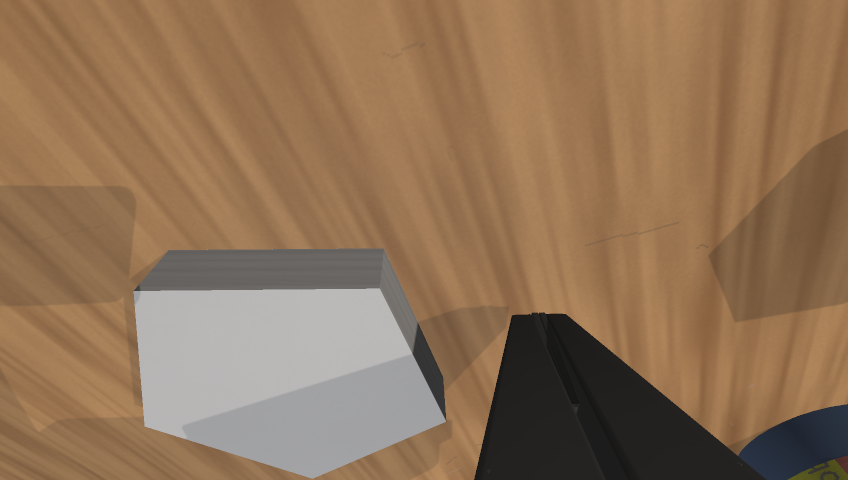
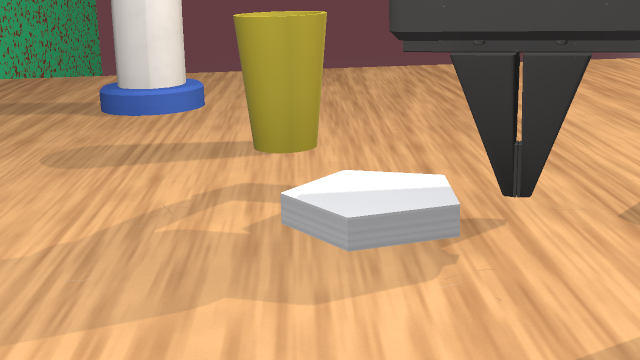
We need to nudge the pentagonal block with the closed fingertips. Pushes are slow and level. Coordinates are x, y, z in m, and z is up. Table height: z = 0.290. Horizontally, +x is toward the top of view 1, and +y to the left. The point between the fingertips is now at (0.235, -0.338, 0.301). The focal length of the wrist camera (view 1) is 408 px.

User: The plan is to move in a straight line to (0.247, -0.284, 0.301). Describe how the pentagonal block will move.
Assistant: It slides, and turns counterclockwise by about 30° (seen from above).
